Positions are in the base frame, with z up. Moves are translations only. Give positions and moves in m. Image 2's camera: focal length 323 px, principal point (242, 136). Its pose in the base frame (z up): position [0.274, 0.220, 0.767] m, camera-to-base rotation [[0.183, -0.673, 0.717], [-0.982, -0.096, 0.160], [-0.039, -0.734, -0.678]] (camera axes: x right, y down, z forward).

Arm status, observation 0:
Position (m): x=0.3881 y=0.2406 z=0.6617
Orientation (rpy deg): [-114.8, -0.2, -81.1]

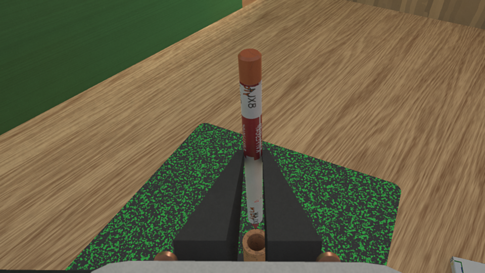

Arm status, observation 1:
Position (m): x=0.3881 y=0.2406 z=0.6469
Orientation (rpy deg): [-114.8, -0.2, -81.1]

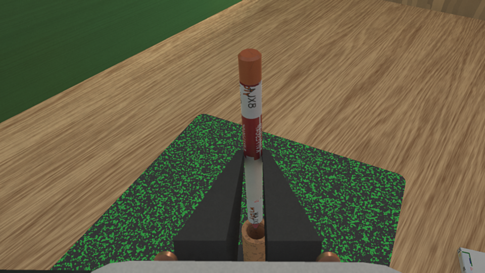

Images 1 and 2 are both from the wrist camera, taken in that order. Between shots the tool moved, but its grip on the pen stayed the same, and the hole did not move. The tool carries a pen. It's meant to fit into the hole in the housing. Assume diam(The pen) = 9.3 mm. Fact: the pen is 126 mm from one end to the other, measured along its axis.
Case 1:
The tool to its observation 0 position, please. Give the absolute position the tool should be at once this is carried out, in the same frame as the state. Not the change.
x=0.3881 y=0.2406 z=0.6617
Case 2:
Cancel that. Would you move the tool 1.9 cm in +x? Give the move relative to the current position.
x=0.0190 y=0.0000 z=0.0000
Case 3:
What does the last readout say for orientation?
[-114.8, -0.2, -81.1]
